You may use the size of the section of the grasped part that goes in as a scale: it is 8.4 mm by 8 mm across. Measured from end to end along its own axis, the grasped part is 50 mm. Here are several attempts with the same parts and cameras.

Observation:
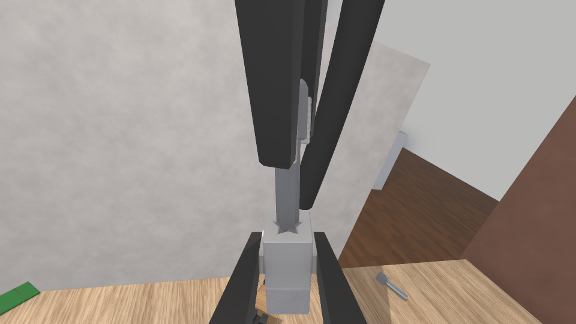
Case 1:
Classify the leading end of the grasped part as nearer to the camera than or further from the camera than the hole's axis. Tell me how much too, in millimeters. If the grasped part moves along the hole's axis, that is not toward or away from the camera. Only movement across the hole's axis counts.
further, 0.2 mm

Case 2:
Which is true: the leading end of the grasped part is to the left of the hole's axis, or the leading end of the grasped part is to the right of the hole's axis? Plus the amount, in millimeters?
left, 0.1 mm

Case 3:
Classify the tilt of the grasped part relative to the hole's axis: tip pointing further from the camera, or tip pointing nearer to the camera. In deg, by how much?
0°
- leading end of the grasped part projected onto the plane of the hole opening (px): (287,224)
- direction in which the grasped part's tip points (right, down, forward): [0.01, 0.90, 0.44]

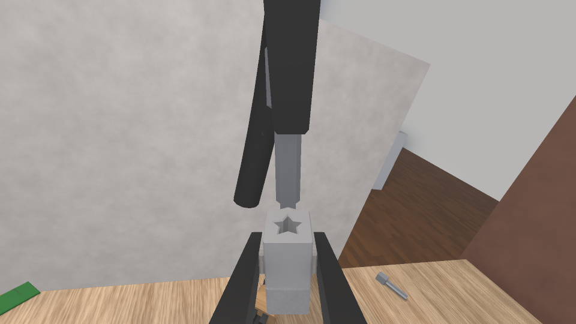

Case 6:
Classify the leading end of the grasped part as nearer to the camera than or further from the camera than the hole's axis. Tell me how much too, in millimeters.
0.0 mm

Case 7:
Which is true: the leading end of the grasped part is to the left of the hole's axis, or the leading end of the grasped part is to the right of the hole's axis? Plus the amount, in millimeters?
0.0 mm

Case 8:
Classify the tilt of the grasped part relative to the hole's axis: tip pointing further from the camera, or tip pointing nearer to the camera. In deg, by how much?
0°
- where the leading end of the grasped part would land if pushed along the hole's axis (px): (287,224)
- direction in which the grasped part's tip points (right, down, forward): [0.00, 0.90, 0.43]

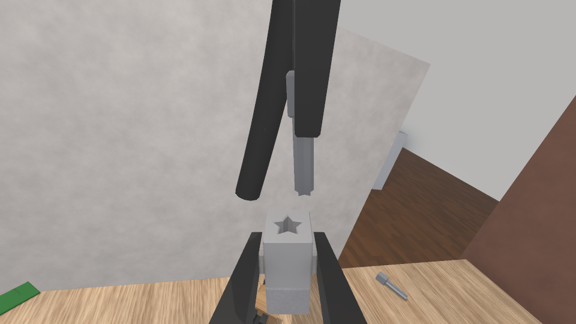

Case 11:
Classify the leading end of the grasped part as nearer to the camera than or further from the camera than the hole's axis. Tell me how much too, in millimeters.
further, 21.1 mm

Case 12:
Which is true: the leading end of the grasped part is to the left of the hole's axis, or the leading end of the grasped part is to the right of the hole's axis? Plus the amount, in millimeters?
right, 6.2 mm

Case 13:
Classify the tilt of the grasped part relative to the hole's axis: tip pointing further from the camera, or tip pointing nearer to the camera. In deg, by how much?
nearer, 1°
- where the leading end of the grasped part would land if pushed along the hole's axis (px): (304,193)
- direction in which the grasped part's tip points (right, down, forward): [0.04, 0.91, 0.41]
